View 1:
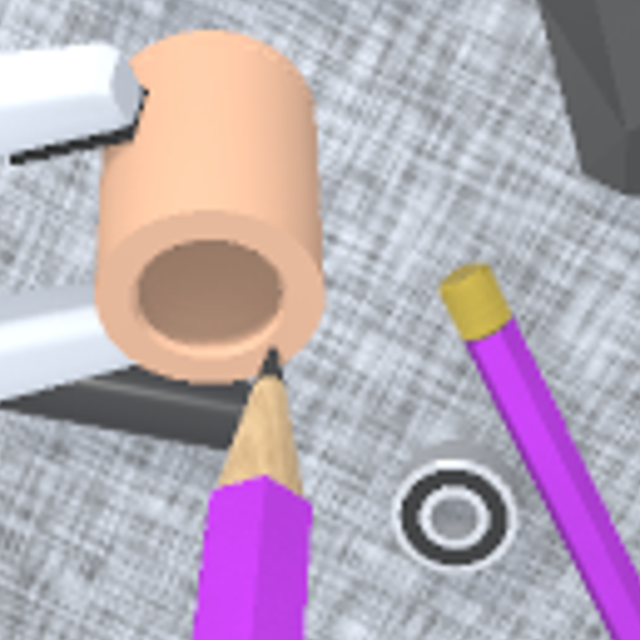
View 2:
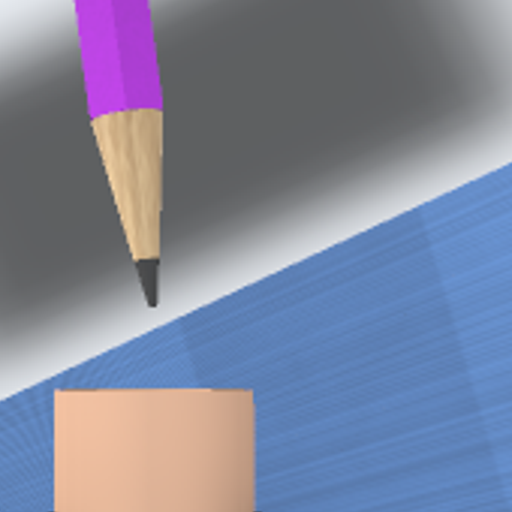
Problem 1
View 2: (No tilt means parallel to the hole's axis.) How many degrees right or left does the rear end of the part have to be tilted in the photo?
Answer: 8° right.
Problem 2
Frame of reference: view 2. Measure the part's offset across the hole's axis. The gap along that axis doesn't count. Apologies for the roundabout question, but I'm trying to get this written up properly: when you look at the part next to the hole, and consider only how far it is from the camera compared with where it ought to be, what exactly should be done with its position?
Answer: Move it closer to the camera
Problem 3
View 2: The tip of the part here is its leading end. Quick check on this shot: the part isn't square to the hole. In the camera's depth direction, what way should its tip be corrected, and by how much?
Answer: Toward the camera, 2°
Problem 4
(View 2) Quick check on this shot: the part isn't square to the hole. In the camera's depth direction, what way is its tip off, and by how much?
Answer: Away from the camera, 2°
